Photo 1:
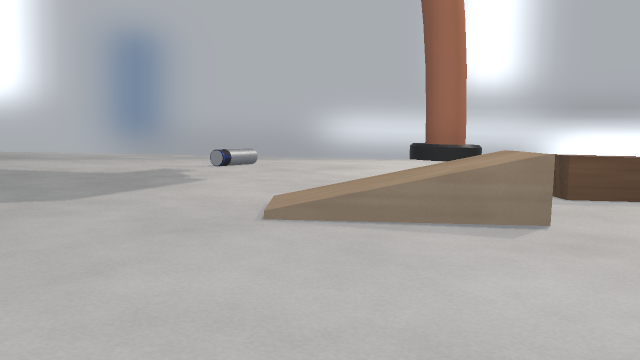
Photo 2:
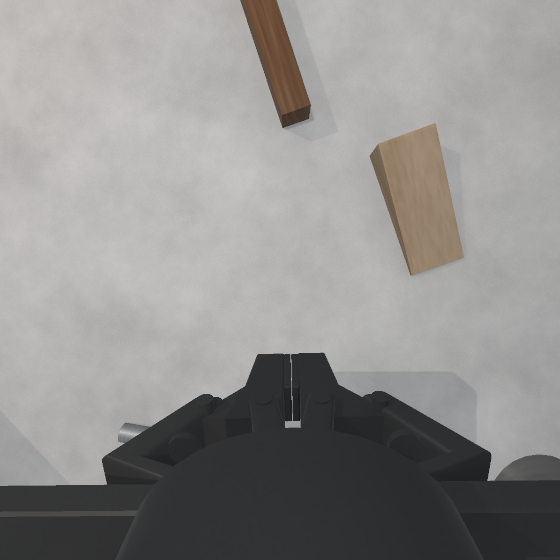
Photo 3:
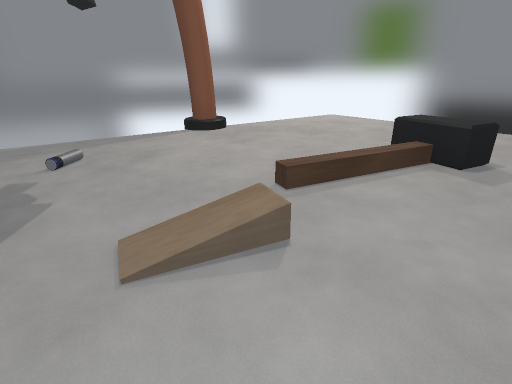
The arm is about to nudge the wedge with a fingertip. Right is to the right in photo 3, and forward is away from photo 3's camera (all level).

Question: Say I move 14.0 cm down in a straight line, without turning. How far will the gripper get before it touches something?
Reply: All the way
